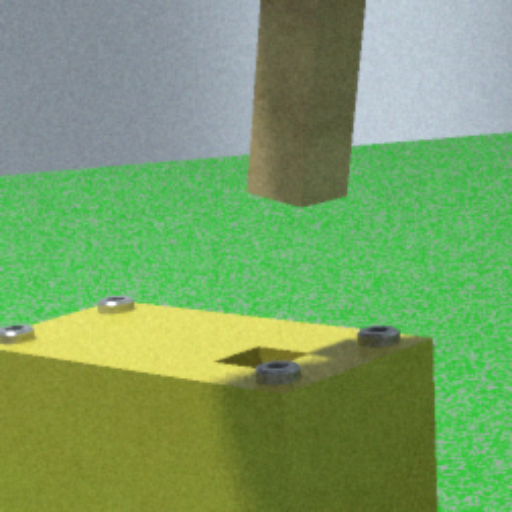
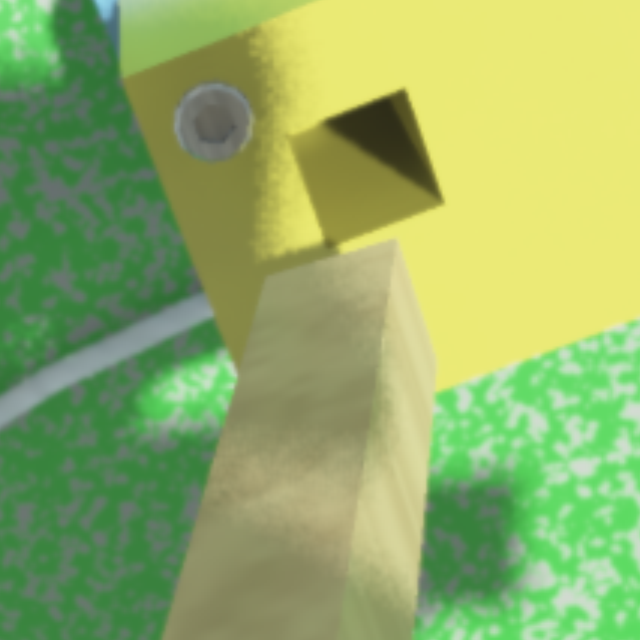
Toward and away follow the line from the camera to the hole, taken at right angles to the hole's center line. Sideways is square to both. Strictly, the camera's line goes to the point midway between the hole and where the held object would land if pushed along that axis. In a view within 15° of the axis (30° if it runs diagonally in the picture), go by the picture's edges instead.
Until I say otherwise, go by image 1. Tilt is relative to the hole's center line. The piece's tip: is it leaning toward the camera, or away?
away
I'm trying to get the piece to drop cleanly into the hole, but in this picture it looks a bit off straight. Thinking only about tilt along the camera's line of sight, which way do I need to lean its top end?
Away from the camera
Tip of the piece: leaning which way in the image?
Left
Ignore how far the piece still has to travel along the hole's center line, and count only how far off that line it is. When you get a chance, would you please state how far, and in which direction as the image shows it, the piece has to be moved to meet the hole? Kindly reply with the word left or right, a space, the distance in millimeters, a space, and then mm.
left 6 mm
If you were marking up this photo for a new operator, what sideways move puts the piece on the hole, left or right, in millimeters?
Left, 6 mm
